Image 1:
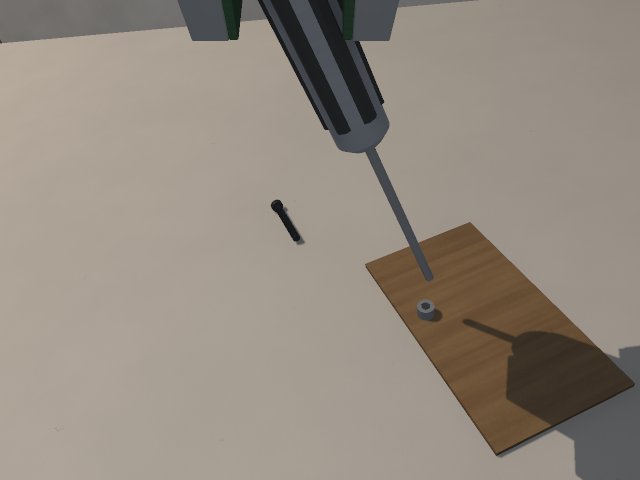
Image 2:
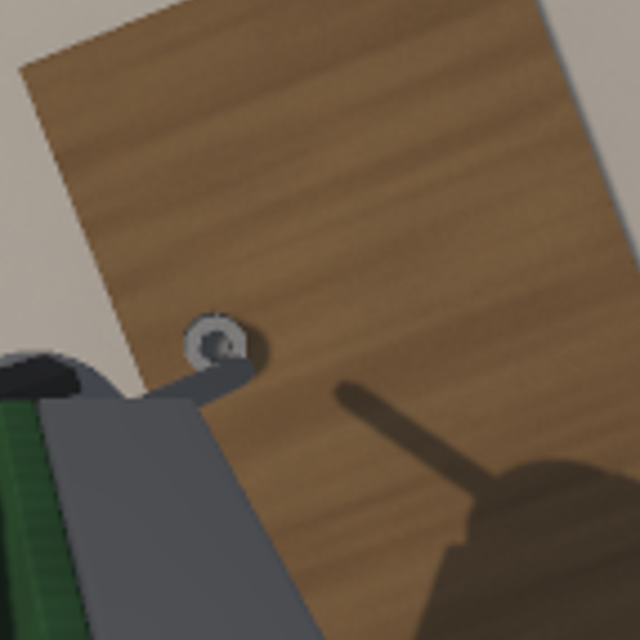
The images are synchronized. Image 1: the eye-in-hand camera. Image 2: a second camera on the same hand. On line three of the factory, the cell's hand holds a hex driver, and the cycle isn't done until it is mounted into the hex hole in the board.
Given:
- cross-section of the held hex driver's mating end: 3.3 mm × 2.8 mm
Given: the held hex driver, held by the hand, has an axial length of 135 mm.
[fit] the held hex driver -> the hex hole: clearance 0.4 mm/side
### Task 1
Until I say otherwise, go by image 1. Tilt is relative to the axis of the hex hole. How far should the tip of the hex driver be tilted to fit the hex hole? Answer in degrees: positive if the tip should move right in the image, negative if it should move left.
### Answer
-17°
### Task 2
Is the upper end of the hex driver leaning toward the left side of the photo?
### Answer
Yes
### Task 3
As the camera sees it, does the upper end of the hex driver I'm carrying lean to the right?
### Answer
No
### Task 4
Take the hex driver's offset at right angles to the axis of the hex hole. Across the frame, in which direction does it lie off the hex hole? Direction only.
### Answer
right
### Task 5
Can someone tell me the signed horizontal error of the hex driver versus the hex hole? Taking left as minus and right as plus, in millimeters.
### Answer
+1.6 mm
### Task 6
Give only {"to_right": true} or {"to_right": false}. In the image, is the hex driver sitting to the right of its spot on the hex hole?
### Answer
{"to_right": true}
